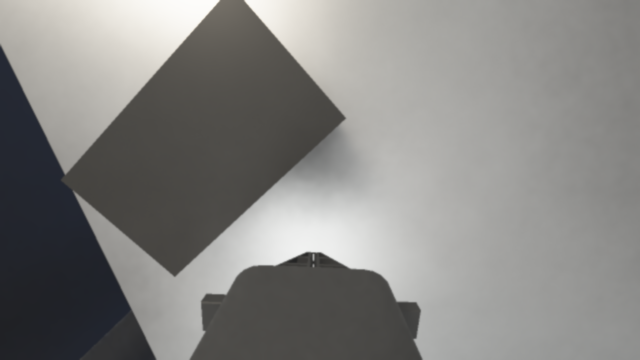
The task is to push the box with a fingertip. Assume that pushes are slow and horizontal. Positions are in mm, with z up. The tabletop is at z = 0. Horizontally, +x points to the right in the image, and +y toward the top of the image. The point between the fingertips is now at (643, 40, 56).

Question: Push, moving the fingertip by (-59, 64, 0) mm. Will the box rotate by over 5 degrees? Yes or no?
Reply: No

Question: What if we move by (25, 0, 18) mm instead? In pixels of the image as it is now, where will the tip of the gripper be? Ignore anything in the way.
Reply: (355, 271)

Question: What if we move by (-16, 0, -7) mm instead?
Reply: (290, 250)
